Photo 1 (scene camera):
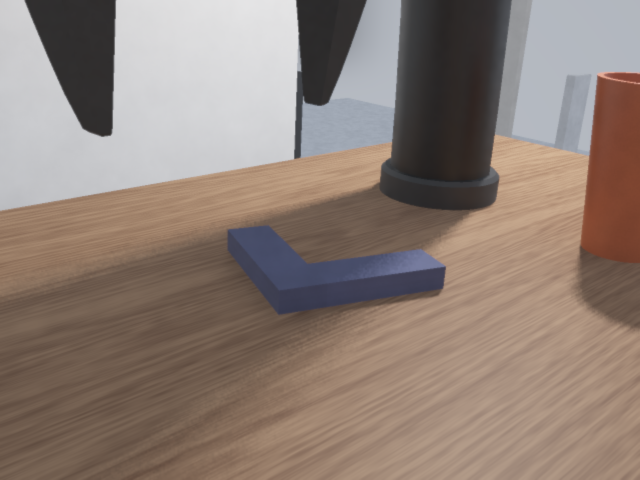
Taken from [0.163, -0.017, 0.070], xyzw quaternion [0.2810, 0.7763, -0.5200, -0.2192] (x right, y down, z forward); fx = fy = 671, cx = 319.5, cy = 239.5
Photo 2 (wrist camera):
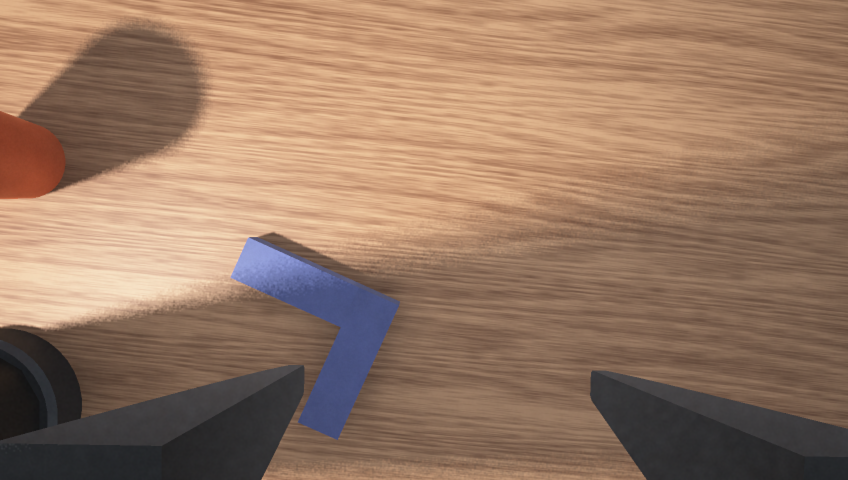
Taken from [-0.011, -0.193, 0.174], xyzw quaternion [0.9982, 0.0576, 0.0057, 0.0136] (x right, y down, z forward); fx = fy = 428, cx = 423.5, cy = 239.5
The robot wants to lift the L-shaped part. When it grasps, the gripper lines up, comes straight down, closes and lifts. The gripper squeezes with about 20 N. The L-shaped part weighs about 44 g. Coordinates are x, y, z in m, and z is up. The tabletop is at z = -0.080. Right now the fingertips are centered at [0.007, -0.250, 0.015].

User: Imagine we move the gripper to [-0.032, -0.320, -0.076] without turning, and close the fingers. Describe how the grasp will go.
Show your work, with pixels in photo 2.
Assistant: Open fingertips: [267, 435] and [449, 438]
Their height above the table: 0.004 m
Way in: clear.
The fingers overlap it by 0.009 m from their tips.
They only catch its edge, so the first finger pushes it aside.
Answer: A finger catches its edge, and pushes it aside.

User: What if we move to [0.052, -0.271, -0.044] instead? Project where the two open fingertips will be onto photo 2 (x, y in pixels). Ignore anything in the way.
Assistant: [419, 388] and [627, 392]

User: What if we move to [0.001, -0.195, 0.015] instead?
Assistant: [305, 231] and [594, 238]

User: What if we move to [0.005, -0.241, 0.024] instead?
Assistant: [294, 363] and [599, 369]

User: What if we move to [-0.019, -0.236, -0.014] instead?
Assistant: [266, 319] and [511, 324]
